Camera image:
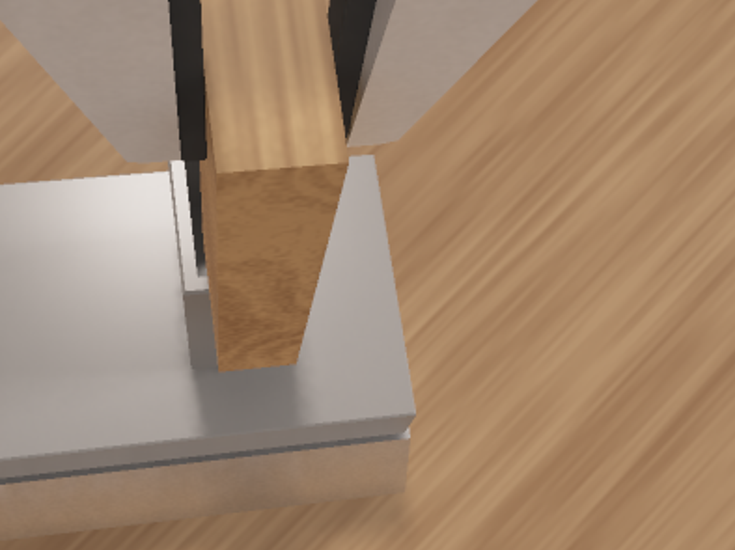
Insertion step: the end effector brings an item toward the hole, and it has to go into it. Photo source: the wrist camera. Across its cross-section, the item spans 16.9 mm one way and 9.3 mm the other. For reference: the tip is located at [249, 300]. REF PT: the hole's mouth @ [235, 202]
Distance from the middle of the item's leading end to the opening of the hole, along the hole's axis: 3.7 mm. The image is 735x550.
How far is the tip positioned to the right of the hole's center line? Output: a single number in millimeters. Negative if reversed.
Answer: 2.1
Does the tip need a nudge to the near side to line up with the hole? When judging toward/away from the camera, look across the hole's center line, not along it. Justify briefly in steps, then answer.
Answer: Tip at [249, 300], hole at [235, 202]
Gap along the axis ≈ 3.7 mm
Pushed straight in, it lands at [248, 311]
Its miss has a component of 108.1 px to the near side
Scale that way ≈ 7.37 px/mm
Offset = 108.1 / 7.37 = 14.7 mm
=> no
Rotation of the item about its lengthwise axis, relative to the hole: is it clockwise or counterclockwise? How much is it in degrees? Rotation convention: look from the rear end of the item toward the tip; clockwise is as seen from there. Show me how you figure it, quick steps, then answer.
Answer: Across its tip, its midline runs from [210, 304] to [287, 297]
Matched to the hole, that would run from [210, 304] to [287, 297]
So it's rolled about 0°
=> 0°
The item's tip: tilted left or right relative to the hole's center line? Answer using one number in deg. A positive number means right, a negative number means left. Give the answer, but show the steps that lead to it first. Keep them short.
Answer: Tip at [249, 300]
50 mm back along its center line: [267, 76]
If it were straight, that would be at [262, 51]
The difference has a component of 5.4 px right
At about 13.64 px/mm, that's 5.4 / 13.64 = 0.4 mm
Its rear end leans asin(0.4 / 50) = 0° that way
=> 0
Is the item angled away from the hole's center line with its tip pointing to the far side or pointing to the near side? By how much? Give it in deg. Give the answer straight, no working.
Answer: far side, 2°
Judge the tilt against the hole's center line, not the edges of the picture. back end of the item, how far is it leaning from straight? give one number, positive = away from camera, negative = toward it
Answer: -2°
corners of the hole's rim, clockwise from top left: [181, 138], [271, 131], [290, 268], [197, 277]
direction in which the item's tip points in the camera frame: [-0.09, 0.21, 0.97]
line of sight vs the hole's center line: 27°
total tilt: 2°
